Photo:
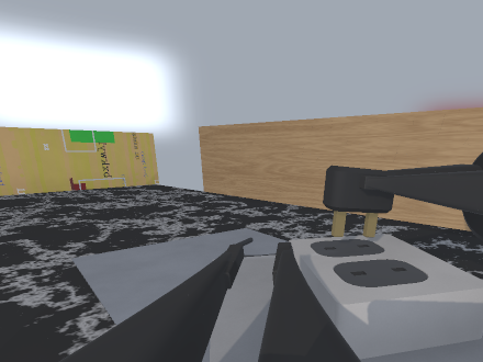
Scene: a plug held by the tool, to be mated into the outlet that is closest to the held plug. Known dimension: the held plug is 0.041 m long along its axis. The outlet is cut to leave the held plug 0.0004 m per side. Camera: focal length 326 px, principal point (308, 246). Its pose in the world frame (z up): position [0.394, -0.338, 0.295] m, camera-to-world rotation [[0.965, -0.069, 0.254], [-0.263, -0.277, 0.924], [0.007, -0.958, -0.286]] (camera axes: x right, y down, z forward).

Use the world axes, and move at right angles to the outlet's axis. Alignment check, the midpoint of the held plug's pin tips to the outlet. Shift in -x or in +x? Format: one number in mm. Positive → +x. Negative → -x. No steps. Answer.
-3.9

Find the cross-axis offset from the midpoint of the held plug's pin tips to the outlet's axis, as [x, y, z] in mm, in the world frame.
[-3.9, -0.1, 0.0]

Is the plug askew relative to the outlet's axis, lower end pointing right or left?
Left

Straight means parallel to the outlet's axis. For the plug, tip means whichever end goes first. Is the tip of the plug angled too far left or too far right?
Too far left

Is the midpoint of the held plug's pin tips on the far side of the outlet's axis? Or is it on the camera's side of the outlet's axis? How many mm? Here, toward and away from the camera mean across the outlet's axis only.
Can't tell exactly from this view: somewhere between 0.0 mm and 11.0 mm to the far side. I'd look again from closer, or from another side.

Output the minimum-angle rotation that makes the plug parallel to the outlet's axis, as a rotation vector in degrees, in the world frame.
[0, -6, 0]

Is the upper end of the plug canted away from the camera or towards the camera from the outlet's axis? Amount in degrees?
2° away

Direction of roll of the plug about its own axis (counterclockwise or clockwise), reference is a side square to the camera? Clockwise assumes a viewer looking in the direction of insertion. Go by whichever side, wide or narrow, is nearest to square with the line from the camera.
Counterclockwise

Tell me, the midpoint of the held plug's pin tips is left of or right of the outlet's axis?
Right

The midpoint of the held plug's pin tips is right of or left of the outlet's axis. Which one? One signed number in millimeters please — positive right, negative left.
+3.6

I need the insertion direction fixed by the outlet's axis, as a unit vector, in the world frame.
[0.00, 0.00, -1.00]

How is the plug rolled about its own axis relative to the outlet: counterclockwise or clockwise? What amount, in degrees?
5° counterclockwise
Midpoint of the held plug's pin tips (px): (353, 236)
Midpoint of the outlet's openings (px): (346, 247)
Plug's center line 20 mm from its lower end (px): (357, 204)
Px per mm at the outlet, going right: 1.6
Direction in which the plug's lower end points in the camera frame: [-0.10, 0.96, 0.26]
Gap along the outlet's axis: 6.6 mm
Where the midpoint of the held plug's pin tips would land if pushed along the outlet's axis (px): (352, 246)
